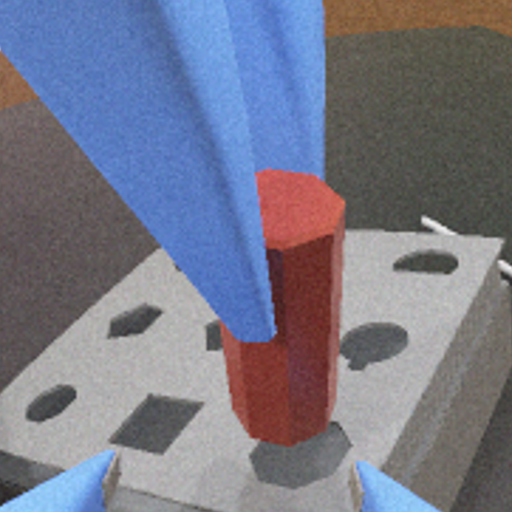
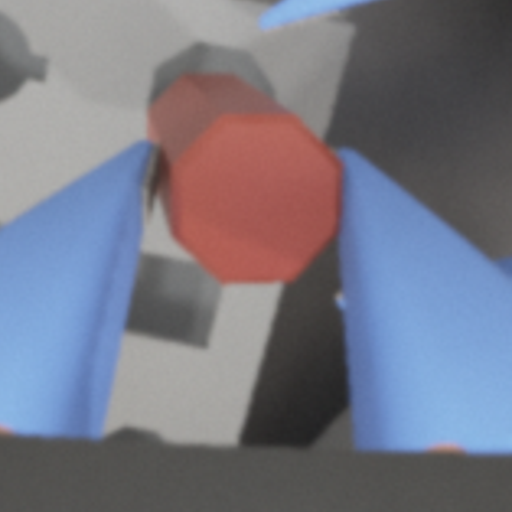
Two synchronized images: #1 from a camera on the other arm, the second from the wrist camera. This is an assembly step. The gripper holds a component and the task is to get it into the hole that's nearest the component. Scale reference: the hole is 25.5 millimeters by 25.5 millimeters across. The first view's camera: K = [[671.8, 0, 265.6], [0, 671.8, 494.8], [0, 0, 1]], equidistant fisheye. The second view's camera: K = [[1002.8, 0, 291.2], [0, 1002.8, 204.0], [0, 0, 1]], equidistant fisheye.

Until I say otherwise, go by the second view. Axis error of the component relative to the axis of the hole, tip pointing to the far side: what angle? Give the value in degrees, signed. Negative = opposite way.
17
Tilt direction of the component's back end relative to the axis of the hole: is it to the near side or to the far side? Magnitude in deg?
17 degrees to the near side
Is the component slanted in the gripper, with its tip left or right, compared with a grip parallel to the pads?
Left
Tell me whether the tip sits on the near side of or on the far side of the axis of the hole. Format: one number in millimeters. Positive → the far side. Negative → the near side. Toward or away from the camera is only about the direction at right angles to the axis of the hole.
0.4
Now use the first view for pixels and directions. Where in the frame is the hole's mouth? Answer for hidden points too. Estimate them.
(299, 450)
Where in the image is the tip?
(284, 407)
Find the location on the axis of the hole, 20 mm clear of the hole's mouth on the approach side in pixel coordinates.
(280, 391)
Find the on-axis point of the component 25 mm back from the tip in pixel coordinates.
(281, 336)
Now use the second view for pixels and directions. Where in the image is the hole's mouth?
(211, 103)
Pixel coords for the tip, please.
(207, 134)
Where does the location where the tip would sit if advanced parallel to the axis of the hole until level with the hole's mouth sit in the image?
(210, 104)
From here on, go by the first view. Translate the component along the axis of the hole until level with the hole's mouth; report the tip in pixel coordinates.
(298, 450)
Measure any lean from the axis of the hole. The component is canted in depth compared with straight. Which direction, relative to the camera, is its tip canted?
Away from the camera
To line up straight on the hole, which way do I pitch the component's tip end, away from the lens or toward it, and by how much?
Toward the lens, 16°
